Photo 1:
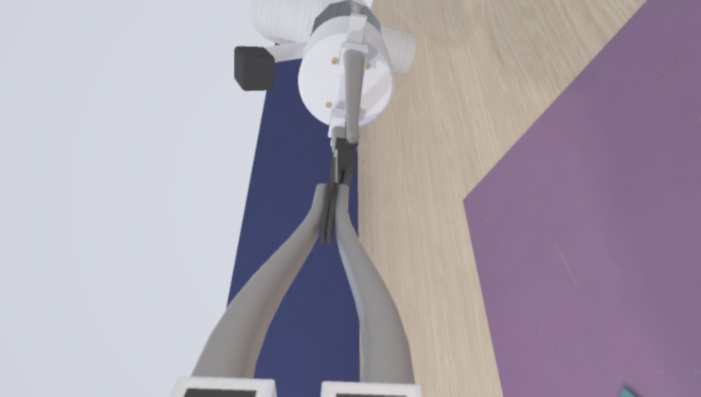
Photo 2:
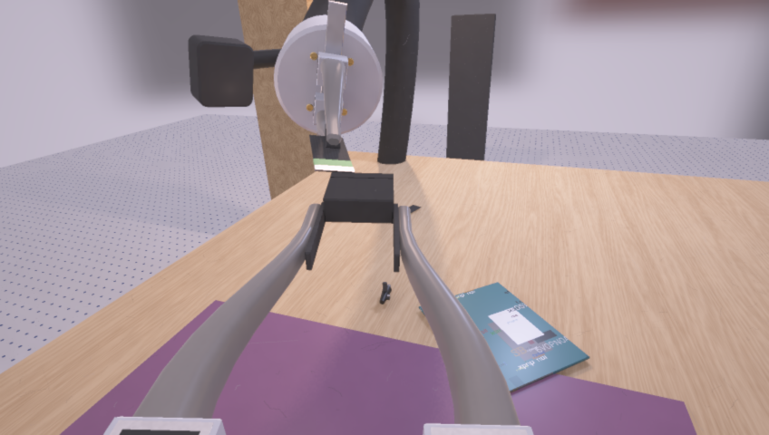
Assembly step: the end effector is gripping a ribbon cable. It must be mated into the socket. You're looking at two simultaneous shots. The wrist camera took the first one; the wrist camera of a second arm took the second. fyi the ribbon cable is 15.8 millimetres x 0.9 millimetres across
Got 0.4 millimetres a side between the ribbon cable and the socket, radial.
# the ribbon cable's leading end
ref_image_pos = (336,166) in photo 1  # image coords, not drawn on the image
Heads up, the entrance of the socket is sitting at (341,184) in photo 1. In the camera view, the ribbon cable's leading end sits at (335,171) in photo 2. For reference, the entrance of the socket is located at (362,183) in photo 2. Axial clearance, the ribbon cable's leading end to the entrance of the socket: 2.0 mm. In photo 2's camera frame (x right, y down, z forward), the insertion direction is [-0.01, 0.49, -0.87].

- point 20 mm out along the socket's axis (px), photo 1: (340,211)
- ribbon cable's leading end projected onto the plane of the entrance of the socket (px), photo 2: (334,173)
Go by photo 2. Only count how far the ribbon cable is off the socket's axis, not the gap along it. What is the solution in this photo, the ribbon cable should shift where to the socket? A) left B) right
B
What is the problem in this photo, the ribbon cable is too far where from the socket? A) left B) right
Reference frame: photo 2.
A
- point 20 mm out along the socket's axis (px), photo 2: (365,164)
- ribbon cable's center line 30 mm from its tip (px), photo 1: (331,192)
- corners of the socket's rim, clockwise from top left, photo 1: (342,169), (345,170), (340,198), (336,197)
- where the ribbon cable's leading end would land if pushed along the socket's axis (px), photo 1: (336,164)
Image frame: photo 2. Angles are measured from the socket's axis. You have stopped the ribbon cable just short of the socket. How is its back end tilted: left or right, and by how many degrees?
Left, 14°
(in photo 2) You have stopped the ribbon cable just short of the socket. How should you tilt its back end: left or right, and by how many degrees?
Right, 14°
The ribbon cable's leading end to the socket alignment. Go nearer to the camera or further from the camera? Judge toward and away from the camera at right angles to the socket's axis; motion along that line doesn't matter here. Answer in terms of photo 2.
further
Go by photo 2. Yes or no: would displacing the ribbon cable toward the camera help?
No
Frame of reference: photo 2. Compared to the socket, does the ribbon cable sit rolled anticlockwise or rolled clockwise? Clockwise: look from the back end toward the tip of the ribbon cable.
anticlockwise
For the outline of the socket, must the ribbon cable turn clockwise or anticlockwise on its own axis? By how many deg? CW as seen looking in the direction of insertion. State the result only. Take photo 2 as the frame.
clockwise, 9°
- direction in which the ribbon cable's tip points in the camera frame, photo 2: [0.22, 0.54, -0.81]
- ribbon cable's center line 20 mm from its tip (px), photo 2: (329,151)
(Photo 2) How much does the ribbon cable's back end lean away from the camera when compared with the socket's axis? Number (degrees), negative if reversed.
-1
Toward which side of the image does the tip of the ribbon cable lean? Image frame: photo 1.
Right
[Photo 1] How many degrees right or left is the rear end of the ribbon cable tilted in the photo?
3° left.
